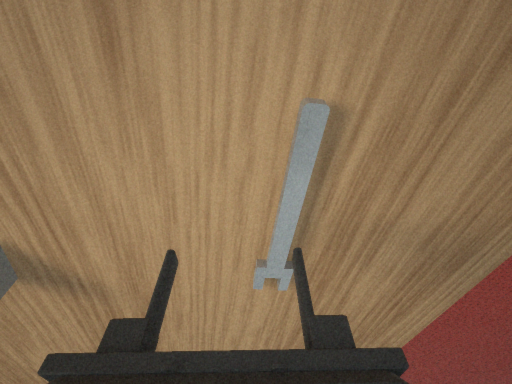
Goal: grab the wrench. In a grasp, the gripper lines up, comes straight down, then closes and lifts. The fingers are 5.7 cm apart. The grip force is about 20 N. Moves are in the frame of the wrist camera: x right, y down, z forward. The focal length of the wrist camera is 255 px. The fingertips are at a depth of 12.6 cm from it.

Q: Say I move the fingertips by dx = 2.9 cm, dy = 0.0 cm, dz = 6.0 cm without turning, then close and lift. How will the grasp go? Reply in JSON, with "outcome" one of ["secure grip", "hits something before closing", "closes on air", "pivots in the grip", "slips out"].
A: {"outcome": "secure grip"}

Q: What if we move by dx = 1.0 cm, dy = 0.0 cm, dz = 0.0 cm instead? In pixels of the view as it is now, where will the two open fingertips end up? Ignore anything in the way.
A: [196, 257] and [312, 255]
